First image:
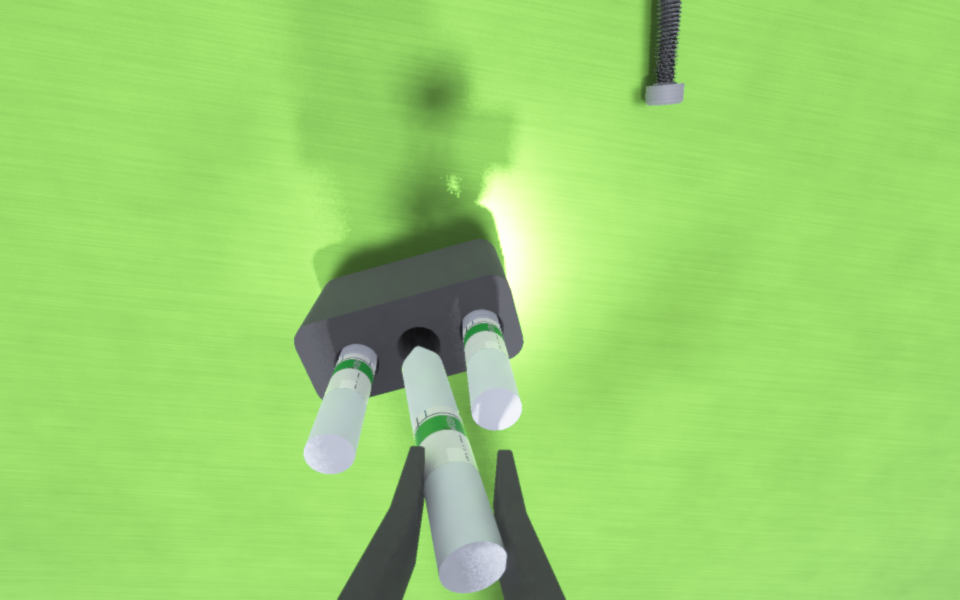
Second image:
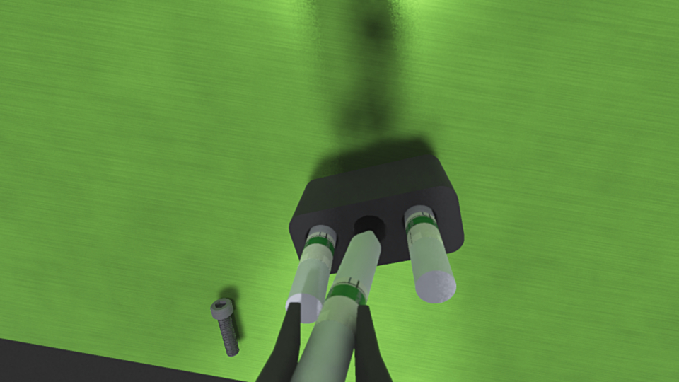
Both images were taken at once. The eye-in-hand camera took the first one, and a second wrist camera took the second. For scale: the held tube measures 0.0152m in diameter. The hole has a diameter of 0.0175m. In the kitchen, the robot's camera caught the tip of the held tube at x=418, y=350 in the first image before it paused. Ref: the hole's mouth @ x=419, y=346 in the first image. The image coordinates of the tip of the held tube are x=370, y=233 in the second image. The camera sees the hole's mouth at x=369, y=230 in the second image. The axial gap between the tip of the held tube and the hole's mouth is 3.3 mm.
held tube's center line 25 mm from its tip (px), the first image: x=426, y=384
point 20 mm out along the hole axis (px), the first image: x=417, y=372
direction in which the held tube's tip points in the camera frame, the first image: [-0.24, -0.38, 0.89]
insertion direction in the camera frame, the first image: [-0.08, -0.38, 0.92]
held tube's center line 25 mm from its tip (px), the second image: x=360, y=259
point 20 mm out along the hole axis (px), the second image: x=369, y=251
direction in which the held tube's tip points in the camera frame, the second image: [0.23, -0.37, 0.90]
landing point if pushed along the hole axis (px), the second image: x=370, y=230
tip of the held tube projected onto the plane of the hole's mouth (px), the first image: x=418, y=346

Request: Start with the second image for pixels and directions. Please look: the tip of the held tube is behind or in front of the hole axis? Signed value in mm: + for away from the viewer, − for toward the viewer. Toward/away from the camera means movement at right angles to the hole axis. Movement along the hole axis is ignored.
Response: 0.0

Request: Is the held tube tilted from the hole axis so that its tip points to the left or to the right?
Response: right

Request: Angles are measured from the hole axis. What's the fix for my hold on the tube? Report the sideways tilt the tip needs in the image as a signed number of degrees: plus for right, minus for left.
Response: -9.0°
